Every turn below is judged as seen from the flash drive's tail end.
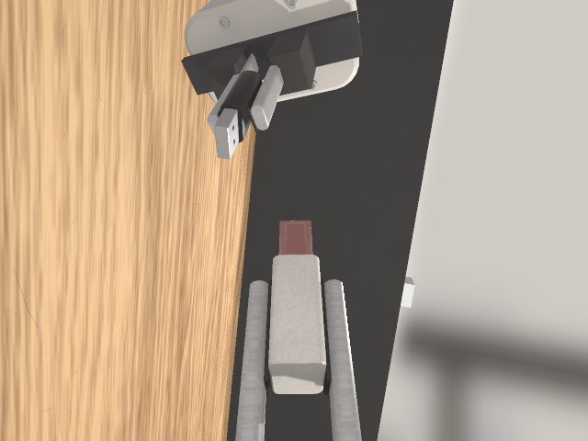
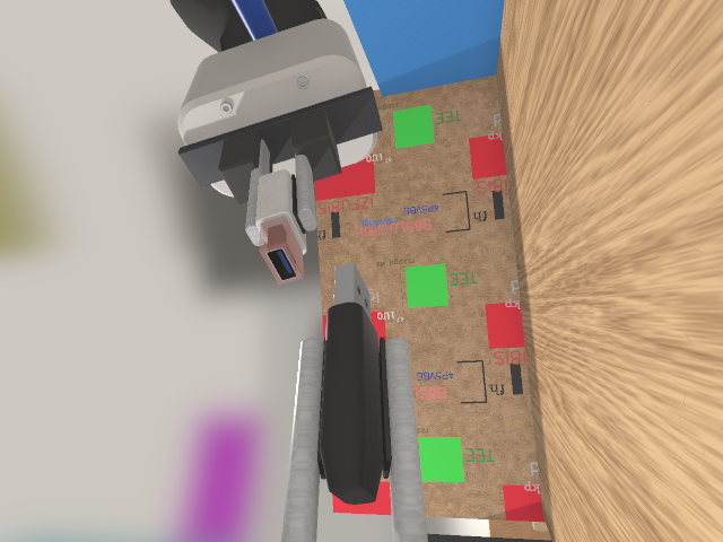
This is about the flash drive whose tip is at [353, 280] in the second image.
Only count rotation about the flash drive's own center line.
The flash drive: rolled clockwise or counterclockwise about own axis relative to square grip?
Counterclockwise

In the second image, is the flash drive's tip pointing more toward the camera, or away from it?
Away
